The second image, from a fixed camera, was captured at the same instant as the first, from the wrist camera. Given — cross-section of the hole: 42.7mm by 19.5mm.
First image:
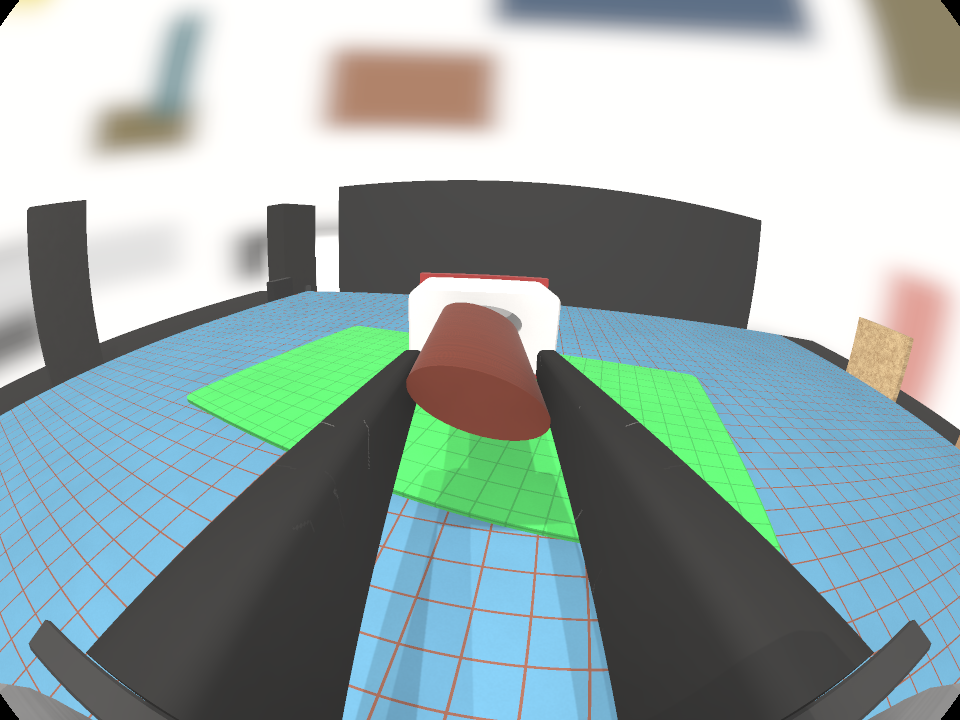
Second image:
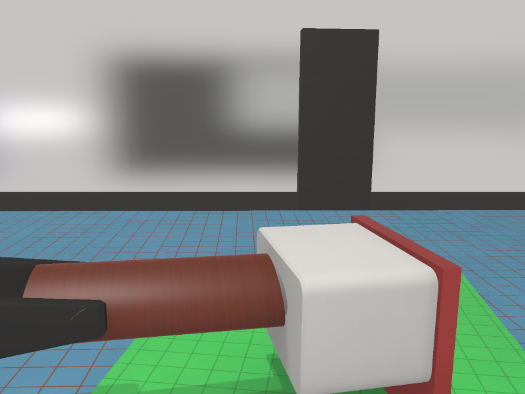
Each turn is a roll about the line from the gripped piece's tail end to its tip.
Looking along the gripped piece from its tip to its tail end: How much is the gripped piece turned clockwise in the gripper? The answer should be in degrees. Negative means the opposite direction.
-20.8
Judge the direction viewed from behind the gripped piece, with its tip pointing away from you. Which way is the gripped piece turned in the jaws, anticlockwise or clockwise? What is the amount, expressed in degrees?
20.8° clockwise
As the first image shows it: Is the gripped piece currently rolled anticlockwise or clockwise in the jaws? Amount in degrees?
20.8° clockwise
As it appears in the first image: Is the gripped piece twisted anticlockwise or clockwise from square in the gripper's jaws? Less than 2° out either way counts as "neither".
Clockwise
